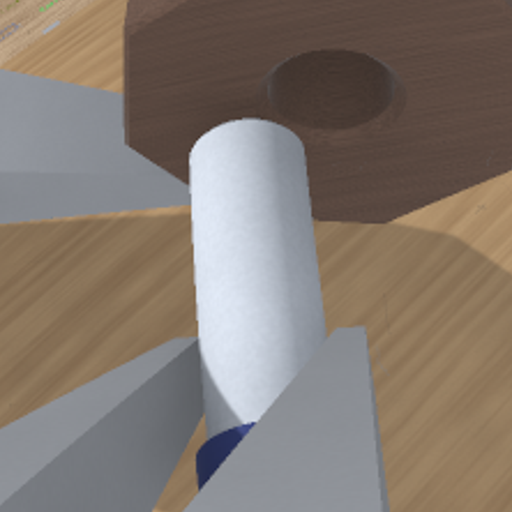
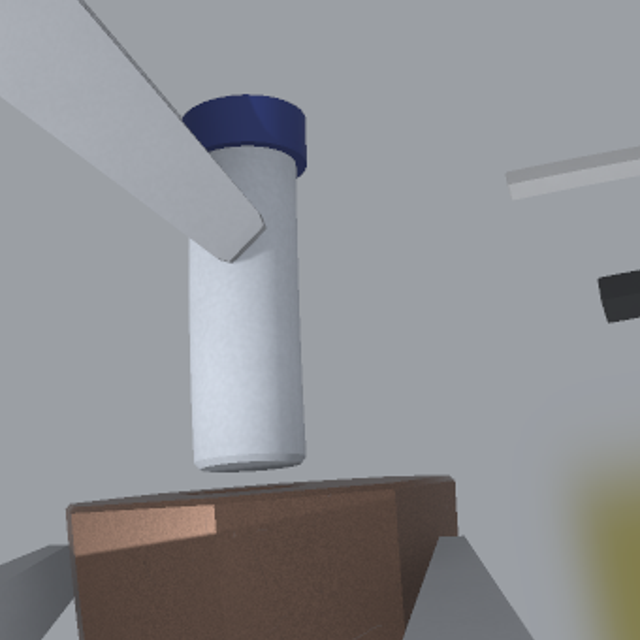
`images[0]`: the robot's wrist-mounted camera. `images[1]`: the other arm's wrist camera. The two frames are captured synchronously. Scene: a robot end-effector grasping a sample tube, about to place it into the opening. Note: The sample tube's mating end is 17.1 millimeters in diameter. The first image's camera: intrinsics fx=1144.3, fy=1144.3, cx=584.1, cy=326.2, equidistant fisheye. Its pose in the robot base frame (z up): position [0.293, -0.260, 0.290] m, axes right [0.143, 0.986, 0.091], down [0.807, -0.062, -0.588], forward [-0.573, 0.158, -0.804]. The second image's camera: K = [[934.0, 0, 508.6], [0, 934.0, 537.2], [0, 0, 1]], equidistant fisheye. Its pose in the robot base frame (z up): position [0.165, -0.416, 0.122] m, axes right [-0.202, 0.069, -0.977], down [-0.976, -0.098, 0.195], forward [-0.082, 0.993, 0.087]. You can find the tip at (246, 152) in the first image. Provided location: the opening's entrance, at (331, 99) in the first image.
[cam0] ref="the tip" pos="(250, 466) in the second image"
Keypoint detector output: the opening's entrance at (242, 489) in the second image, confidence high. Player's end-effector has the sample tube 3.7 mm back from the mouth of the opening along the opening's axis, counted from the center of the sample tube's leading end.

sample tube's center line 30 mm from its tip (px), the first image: (261, 328)
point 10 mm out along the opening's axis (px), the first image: (331, 155)
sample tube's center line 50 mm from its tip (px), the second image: (242, 158)
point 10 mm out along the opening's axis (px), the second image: (238, 429)
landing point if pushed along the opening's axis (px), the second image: (252, 491)
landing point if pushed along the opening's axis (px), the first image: (247, 132)

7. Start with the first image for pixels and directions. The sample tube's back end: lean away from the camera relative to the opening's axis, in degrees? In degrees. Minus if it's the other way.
-2

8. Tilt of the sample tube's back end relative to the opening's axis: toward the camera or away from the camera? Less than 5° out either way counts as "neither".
neither

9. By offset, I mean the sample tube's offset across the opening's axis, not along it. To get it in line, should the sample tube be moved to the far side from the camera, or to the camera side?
To the camera side, 7.9 mm.

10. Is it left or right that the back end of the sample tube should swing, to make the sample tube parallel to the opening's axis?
left
